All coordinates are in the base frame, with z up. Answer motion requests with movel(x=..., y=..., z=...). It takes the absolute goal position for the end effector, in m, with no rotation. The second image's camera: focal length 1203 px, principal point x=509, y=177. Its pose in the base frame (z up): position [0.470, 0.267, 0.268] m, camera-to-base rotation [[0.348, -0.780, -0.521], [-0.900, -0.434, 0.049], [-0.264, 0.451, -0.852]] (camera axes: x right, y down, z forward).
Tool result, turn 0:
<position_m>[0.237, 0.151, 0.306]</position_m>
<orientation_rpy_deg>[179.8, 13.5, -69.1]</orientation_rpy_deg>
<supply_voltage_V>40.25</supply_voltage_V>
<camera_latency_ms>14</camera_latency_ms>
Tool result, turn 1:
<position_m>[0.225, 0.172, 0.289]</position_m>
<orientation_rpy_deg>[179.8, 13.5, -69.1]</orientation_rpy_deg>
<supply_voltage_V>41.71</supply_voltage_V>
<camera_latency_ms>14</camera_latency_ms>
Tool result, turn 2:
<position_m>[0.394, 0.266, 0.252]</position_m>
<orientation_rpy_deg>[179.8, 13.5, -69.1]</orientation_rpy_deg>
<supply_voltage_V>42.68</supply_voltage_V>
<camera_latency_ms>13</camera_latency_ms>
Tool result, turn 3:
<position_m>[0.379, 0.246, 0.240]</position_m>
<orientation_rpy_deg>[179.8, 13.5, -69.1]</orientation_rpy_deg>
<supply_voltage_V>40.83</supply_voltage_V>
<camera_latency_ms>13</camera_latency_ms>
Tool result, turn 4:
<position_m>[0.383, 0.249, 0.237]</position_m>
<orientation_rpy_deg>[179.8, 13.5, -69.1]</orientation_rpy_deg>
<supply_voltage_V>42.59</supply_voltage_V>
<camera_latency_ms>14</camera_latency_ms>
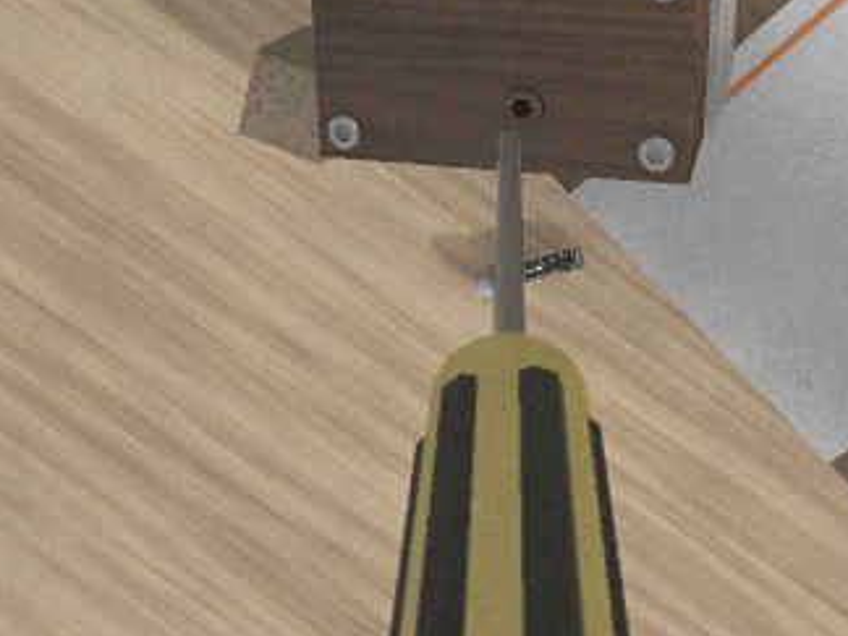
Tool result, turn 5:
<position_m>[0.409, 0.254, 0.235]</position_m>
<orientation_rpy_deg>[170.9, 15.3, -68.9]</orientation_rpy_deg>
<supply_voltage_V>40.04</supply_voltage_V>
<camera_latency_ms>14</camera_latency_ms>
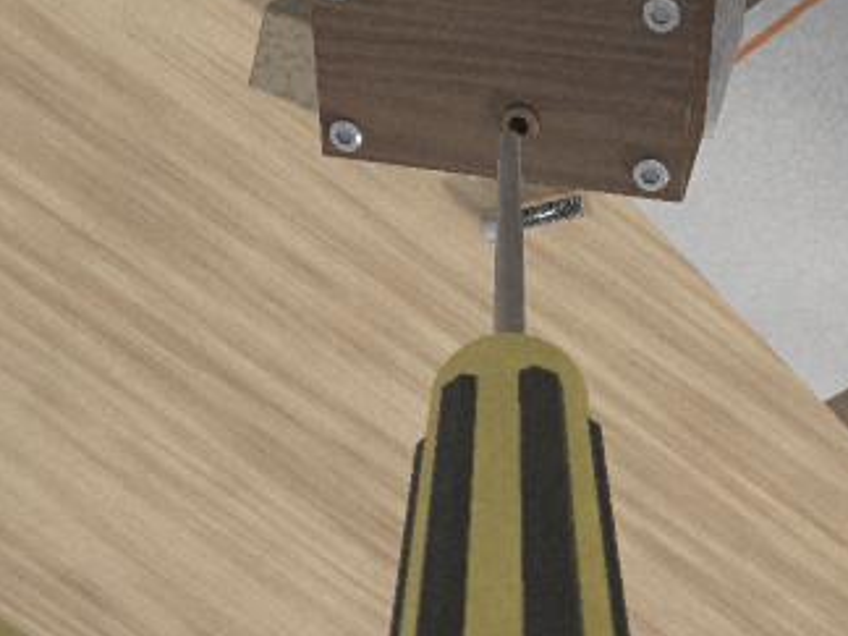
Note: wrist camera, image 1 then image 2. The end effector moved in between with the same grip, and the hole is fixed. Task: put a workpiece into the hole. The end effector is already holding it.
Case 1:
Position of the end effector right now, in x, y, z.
[0.409, 0.254, 0.235]
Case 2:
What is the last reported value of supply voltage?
40.04 V
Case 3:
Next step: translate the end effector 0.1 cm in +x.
movel(x=0.410, y=0.254, z=0.235)
